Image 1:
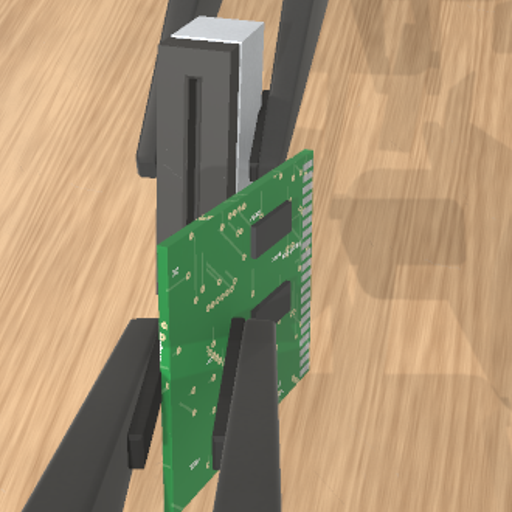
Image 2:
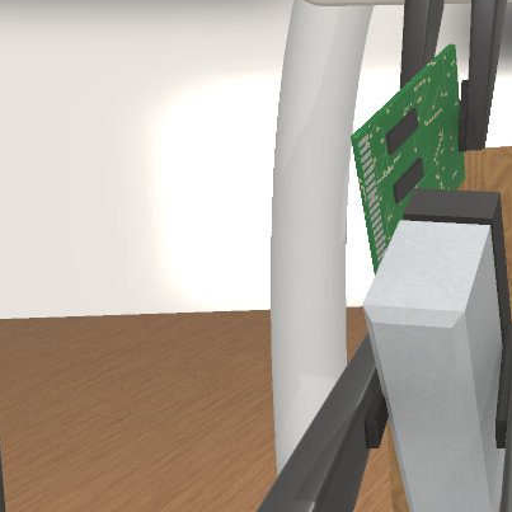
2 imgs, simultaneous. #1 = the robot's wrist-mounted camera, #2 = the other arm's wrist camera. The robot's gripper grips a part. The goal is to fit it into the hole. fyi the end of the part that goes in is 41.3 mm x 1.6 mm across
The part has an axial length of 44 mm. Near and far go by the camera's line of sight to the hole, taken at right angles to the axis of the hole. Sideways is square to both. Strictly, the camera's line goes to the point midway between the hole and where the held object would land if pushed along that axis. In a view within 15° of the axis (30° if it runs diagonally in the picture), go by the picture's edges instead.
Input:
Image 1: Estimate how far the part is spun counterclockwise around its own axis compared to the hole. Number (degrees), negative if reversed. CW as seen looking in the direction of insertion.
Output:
2

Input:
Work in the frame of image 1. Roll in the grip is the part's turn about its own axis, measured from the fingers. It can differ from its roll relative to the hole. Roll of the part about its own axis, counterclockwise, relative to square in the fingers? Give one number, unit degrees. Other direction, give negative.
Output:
0

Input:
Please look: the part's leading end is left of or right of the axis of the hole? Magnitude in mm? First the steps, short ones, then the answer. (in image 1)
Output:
Leading end at [307, 262], hole at [191, 178]
Gap along the axis ≈ 26.8 mm
Pushed straight in, it lands at [334, 203]
Its miss has a component of 142.8 px right
Scale that way ≈ 4.87 px/mm
Offset = 142.8 / 4.87 = 29.3 mm
So: Right, 29.3 mm

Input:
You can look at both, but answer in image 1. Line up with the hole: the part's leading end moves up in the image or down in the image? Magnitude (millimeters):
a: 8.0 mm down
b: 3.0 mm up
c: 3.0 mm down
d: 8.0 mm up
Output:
b

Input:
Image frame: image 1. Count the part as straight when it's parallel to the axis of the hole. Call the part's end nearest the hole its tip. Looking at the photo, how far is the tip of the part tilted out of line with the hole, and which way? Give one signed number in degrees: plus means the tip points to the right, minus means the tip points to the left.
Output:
15°

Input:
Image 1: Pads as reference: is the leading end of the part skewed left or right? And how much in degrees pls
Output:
Right, 25°
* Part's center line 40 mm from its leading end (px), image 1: [181, 374]
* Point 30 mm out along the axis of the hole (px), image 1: [138, 240]
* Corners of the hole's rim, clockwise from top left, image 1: [187, 79], [198, 80], [195, 273], [184, 271]
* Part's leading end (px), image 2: [366, 215]
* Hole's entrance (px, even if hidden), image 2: [471, 306]
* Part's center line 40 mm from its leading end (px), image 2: [451, 122]
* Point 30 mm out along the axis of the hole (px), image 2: [500, 207]
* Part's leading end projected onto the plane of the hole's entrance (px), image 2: [322, 301]

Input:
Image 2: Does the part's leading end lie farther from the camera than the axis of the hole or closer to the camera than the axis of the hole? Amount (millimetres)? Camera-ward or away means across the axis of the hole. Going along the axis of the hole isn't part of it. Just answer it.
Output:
Farther, 13.0 mm

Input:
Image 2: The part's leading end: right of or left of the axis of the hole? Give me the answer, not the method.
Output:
Left

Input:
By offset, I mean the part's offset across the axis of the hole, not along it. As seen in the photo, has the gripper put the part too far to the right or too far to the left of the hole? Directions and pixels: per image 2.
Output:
It has put it too far to the left.
